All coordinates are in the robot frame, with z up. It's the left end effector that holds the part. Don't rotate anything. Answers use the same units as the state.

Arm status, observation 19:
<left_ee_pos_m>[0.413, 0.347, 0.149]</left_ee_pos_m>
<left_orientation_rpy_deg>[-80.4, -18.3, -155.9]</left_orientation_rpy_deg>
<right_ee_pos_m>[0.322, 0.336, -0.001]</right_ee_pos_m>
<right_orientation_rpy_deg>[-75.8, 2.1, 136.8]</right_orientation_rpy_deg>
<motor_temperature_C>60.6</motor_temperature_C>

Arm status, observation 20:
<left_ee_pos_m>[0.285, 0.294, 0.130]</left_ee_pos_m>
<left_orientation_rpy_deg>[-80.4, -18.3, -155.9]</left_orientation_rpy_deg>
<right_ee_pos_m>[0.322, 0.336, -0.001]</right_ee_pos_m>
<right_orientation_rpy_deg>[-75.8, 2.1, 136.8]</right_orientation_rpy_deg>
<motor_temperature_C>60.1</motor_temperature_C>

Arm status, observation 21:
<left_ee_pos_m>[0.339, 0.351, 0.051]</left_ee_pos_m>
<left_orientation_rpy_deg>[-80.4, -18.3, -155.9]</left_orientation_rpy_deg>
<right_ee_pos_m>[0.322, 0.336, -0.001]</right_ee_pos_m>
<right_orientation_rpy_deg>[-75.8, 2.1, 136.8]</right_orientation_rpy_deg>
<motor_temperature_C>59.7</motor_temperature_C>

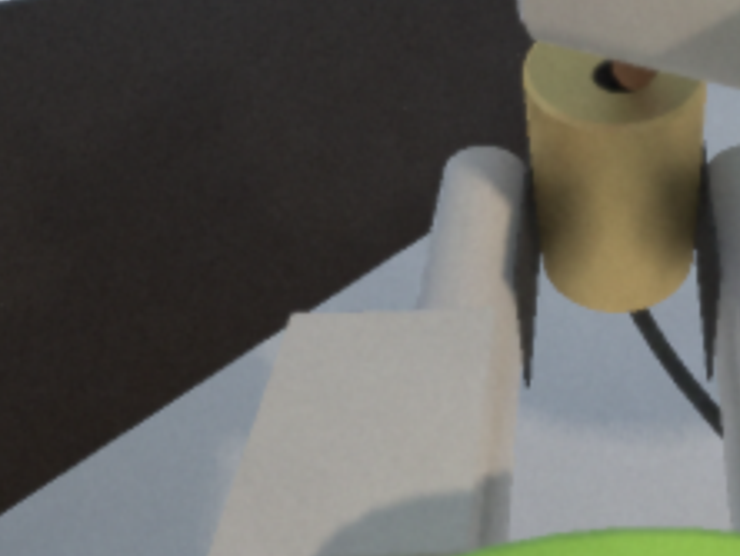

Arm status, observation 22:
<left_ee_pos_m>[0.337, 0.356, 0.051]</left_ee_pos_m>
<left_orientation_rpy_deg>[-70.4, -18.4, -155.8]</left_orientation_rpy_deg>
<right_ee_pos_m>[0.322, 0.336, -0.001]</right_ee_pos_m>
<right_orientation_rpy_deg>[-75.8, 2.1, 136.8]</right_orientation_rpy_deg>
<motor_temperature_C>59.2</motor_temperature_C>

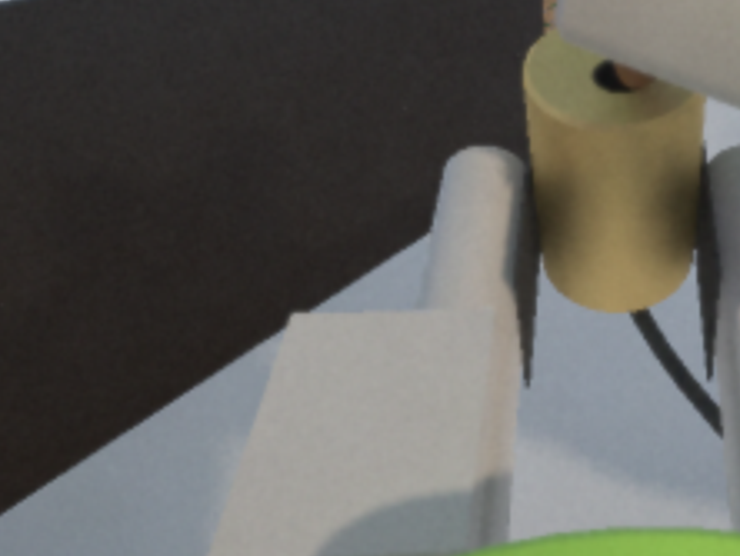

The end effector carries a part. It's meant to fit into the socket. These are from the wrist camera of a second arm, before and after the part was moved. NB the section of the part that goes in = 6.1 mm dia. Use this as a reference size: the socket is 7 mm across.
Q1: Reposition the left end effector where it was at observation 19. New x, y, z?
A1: [0.413, 0.347, 0.149]
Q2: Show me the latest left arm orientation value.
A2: [-70.4, -18.4, -155.8]
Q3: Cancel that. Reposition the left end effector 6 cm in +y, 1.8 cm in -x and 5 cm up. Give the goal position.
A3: [0.319, 0.416, 0.101]
